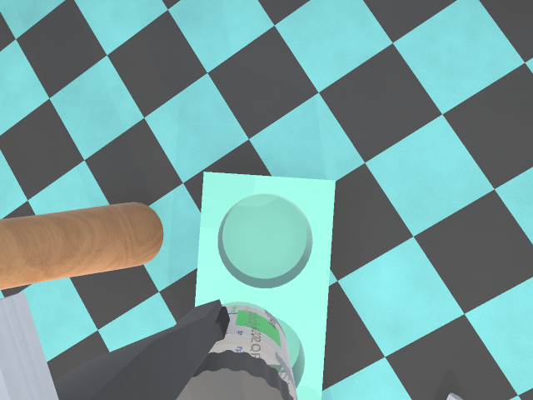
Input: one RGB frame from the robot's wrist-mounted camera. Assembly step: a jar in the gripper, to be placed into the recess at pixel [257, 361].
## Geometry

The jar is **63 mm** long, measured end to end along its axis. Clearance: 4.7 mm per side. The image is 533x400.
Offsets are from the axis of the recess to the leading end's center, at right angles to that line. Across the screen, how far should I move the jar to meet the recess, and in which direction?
10.0 mm to the right
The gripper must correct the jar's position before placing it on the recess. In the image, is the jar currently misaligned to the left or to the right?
To the left
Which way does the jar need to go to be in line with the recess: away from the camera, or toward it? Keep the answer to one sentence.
It needs to go away from the camera.
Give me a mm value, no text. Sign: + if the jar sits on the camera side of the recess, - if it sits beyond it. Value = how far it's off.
22.3
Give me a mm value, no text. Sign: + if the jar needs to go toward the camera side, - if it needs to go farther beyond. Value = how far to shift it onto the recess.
-22.3
